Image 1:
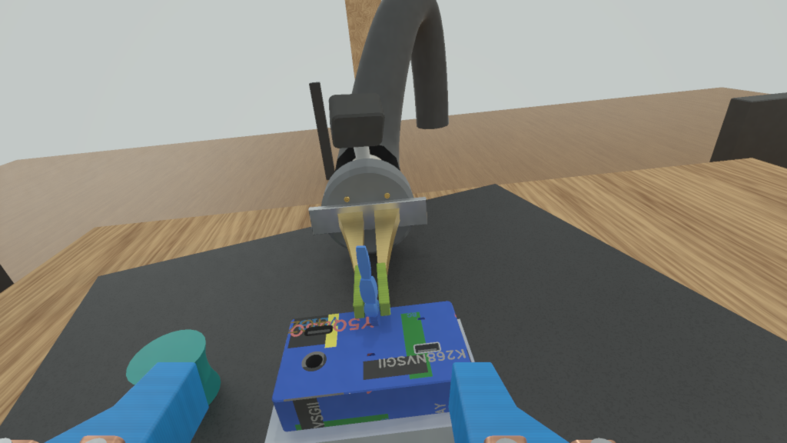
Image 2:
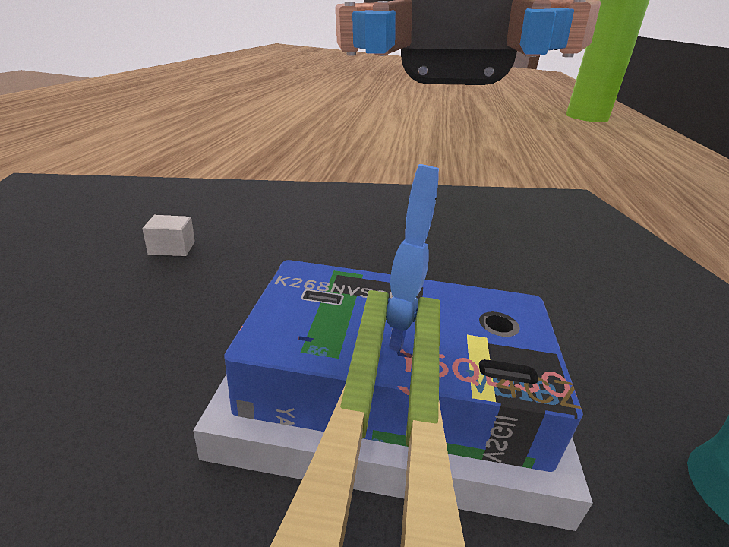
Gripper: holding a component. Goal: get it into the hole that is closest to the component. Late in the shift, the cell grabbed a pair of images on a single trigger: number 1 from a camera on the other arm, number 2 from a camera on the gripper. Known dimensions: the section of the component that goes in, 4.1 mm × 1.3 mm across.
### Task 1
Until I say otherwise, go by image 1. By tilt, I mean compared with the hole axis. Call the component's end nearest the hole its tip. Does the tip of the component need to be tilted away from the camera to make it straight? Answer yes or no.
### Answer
no
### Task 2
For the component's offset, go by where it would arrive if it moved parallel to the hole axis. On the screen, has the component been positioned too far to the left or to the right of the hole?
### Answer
It has been positioned too far to the right.
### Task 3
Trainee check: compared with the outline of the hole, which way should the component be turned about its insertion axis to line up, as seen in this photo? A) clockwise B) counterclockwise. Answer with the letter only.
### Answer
B
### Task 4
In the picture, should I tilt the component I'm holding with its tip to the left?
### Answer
Yes
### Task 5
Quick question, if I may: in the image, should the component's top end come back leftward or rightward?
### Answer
It should come back 2° rightward.
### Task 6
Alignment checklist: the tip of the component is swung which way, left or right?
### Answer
right
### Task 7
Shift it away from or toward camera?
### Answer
Away
